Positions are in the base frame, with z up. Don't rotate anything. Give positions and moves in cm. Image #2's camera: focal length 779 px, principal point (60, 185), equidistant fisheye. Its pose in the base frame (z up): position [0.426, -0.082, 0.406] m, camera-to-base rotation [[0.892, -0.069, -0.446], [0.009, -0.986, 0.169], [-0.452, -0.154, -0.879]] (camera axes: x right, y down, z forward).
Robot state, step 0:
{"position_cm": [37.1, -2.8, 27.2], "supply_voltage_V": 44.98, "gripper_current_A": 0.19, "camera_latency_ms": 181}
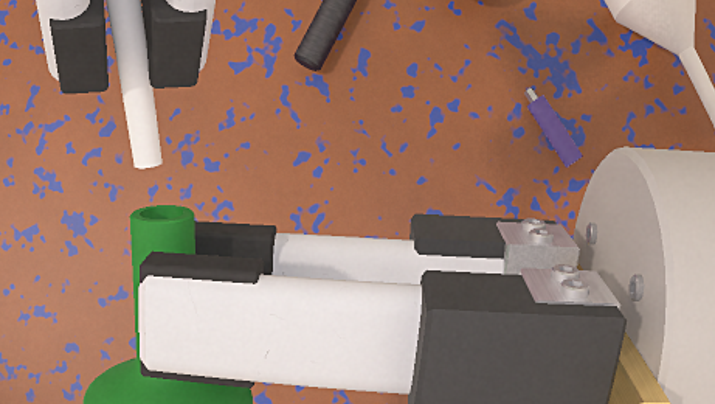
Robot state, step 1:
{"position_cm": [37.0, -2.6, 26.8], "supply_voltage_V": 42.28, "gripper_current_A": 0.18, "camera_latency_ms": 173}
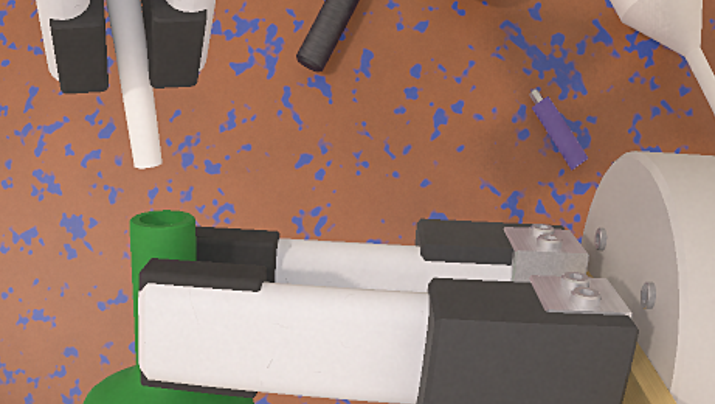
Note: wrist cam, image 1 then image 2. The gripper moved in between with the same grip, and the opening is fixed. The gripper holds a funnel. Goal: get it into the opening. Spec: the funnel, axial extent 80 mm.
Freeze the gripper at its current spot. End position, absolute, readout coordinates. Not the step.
[37.0, -2.6, 26.8]
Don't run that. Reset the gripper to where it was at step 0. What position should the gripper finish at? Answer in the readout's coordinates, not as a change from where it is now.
[37.1, -2.8, 27.2]
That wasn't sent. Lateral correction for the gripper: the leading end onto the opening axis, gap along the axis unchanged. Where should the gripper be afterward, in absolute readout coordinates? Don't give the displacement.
[37.2, -2.5, 26.6]
